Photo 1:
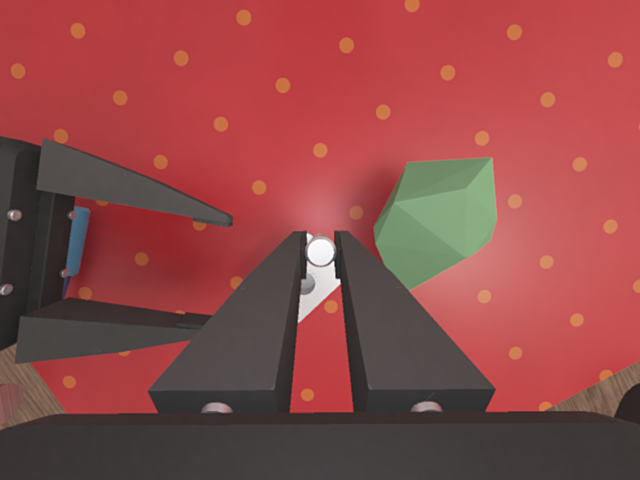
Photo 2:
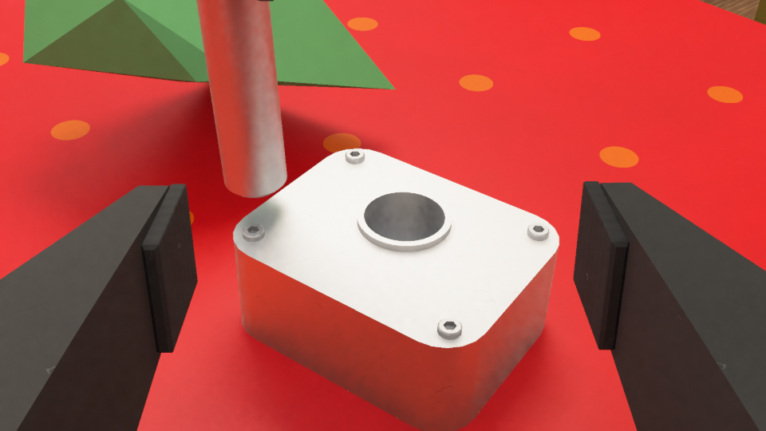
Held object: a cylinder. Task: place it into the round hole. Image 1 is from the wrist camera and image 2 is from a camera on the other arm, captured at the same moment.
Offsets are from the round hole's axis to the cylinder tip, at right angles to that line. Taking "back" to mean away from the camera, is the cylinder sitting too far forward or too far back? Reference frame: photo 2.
too far back
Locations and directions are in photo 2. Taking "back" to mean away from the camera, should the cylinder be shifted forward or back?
forward
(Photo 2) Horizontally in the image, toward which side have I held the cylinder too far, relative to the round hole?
The left.
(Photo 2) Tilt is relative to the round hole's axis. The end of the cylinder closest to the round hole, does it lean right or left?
It leans right.
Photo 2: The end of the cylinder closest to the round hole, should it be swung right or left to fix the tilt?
It should be swung left.
